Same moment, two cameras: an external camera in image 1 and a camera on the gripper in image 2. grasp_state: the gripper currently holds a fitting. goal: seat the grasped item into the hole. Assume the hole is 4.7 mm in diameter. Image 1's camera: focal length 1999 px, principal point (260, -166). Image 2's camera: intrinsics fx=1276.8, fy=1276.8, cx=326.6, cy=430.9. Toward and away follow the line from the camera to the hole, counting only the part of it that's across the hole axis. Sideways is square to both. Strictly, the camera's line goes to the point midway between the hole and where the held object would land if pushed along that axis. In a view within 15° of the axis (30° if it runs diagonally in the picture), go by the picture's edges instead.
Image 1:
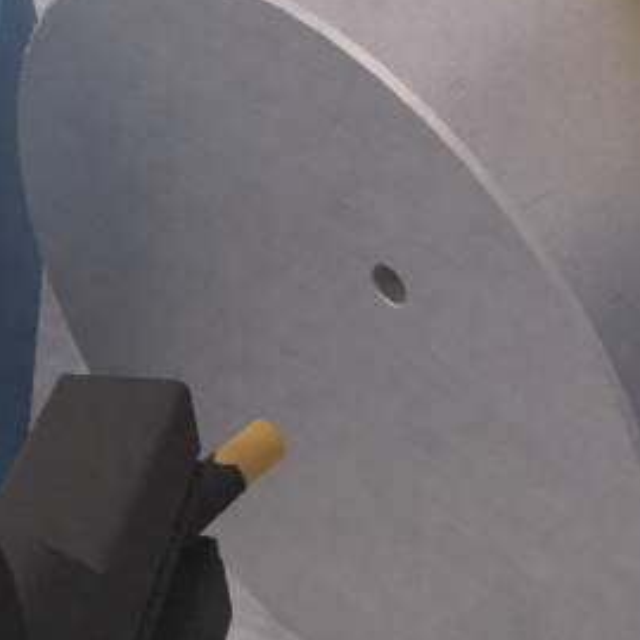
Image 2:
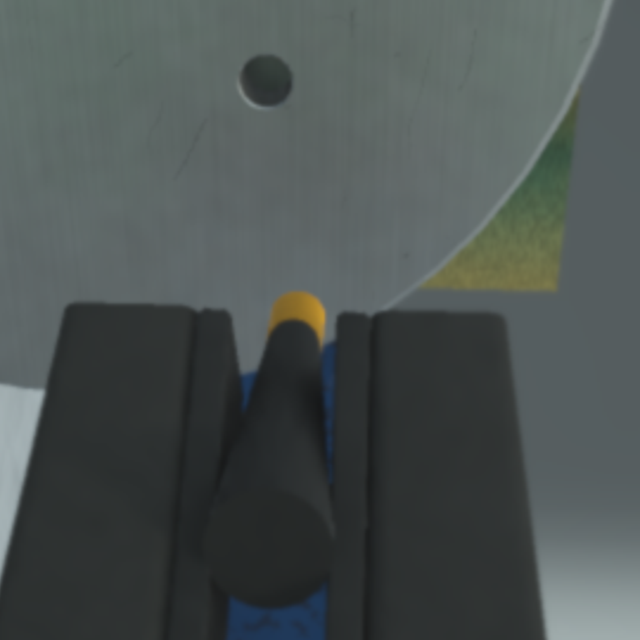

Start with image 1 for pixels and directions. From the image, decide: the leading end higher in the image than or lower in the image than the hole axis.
Lower
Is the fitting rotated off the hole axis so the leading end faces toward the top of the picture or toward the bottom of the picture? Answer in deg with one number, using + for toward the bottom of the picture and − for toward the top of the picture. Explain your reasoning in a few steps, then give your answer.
Leading end at (270, 439)
10 mm back along its center line: (188, 504)
If it were straight, that would be at (189, 504)
The difference has a component of 1.0 px toward the top of the picture
At about 11.91 px/mm, that's 1.0 / 11.91 = 0.1 mm
Its back end leans asin(0.1 / 10) = 1° that way, so its leading end points toward the bottom of the picture
Final answer: 1
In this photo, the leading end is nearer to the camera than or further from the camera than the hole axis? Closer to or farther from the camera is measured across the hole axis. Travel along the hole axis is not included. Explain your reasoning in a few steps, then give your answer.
Image 1: leading end at (270, 439), hole at (388, 285)
Image 2: leading end at (297, 314), hole at (265, 82)
Let g be the gap along the axis, d the offset away from image 1's camera, and s the offset downward in image 1
s ≈ 4.4 mm
In image 1 it looks 16.6 mm out along the axis: 0.85 g + 0.53 d - 0.01 s = 16.6
In image 2 it looks 6.6 mm across the axis (right is positive): -0.89 d - 0.45 s = 6.6
Solving: g = 25.6 mm, d = -9.6 mm
Final answer: Nearer
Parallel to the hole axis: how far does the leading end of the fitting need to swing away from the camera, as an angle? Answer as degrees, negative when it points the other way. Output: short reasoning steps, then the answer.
If it were straight, the fitting would be seen about 63° from end-on
It's seen about 64° from end-on
Its back end leans 64 - 63 = 1° further from the camera, so its leading end points nearer to the camera
Final answer: 1
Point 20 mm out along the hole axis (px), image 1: (247, 395)
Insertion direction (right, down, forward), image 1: [0.71, -0.39, 0.59]
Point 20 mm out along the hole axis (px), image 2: (245, 163)
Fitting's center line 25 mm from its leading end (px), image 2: (274, 504)
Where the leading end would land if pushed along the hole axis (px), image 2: (313, 187)
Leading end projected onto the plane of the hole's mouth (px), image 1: (457, 289)
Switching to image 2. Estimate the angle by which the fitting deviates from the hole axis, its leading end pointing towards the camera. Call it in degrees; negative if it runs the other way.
-1
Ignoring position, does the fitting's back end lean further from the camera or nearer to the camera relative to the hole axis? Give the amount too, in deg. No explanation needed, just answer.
Nearer, 1°
